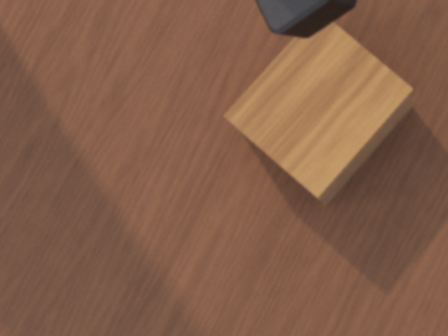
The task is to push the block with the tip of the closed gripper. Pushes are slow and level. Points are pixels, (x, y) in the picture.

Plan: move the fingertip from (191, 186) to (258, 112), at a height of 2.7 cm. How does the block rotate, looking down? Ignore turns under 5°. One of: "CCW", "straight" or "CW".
CW
